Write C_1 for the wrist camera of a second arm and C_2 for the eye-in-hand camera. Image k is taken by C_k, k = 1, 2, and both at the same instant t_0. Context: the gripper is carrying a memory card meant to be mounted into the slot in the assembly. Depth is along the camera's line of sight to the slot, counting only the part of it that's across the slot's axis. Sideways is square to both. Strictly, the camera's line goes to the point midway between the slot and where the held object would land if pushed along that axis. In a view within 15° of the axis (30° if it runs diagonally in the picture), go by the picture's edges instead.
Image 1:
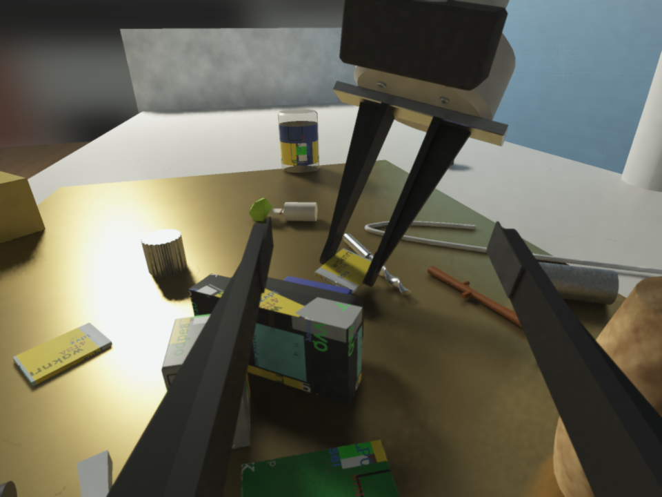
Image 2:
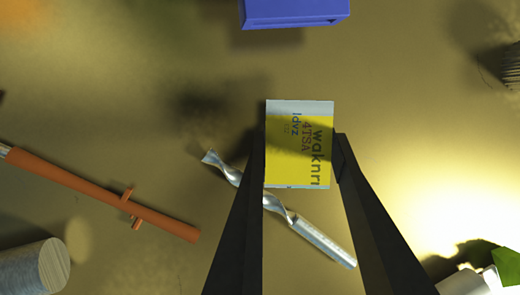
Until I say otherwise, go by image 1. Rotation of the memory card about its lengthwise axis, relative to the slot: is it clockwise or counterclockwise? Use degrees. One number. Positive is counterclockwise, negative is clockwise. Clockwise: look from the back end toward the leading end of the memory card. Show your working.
Across its leading end, its midline runs from (314, 273) to (353, 292)
Matched to the slot, that would run from (314, 277) to (353, 288)
So it's rolled about 11° counterclockwise
=> +11

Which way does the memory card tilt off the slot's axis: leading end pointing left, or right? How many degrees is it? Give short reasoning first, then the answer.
Leading end at (333, 282)
30 mm back along its center line: (359, 258)
If it were straight, that would be at (353, 258)
The difference has a component of 4.6 px right
At about 1.71 px/mm, that's 4.6 / 1.71 = 2.7 mm
Its back end leans asin(2.7 / 30) = 5° that way, so its leading end points left
=> 5 deg left

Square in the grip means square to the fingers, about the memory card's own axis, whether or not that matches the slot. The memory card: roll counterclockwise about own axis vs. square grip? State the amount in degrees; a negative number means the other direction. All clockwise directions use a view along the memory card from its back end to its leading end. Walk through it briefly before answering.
Across its leading end, its midline runs from (314, 273) to (353, 292)
Square in the fingers, that would run from (314, 273) to (353, 292)
So it's rolled about 0°
=> 0

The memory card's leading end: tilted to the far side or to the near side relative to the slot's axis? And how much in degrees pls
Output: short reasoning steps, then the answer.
Leading end at (333, 282)
30 mm back along its center line: (359, 258)
If it were straight, that would be at (353, 258)
The difference has a component of 3.5 px to the near side
At about 1.43 px/mm, that's 3.5 / 1.43 = 2.4 mm
Its back end leans asin(2.4 / 30) = 5° that way, so its leading end points to the far side
=> 5 deg to the far side

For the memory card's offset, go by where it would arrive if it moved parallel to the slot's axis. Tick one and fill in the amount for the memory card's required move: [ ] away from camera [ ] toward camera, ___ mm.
Toward camera, 9.1 mm
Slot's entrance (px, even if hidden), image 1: (319, 291)
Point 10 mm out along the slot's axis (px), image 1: (328, 281)
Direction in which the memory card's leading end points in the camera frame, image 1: [-0.51, 0.40, -0.77]
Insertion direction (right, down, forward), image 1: [-0.40, 0.40, -0.82]
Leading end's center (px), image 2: (299, 99)
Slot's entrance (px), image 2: (294, 23)
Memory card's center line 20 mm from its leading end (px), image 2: (297, 155)
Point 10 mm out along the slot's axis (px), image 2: (296, 56)
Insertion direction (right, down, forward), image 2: [-0.10, -0.98, -0.16]
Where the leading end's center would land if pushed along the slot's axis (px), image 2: (294, 30)
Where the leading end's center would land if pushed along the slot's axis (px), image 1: (313, 306)

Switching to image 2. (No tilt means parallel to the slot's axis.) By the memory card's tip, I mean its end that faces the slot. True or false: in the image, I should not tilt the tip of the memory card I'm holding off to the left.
False

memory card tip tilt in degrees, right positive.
6
